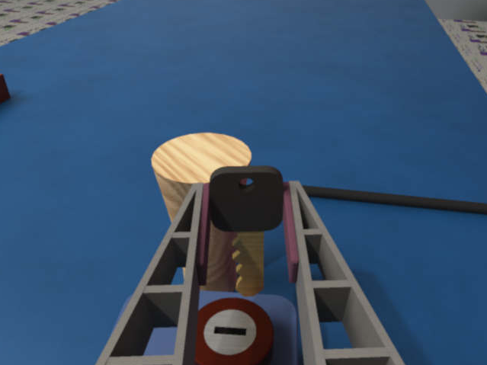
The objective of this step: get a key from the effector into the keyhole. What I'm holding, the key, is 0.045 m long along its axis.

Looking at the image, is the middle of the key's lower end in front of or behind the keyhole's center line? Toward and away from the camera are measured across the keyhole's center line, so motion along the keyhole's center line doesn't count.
behind
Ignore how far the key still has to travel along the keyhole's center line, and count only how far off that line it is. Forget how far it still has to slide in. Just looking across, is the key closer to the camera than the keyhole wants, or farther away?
farther away
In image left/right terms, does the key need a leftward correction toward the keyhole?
Yes
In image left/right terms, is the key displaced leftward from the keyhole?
No
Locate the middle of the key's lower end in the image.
(248, 293)
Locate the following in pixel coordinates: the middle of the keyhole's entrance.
(230, 331)
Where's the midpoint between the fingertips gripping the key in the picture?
(246, 193)
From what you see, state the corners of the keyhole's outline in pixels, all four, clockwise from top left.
(214, 326), (246, 328), (245, 335), (213, 333)
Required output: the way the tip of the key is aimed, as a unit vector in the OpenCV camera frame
[-0.01, 0.85, 0.53]
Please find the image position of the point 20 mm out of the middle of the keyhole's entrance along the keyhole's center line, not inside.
(228, 281)
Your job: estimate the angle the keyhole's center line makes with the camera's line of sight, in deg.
37
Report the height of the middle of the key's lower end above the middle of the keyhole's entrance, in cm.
0.39
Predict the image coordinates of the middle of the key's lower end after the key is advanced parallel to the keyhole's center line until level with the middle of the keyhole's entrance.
(248, 302)
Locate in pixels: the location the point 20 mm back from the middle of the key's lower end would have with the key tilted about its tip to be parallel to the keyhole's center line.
(248, 244)
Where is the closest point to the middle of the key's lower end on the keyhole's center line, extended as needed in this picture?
(229, 322)
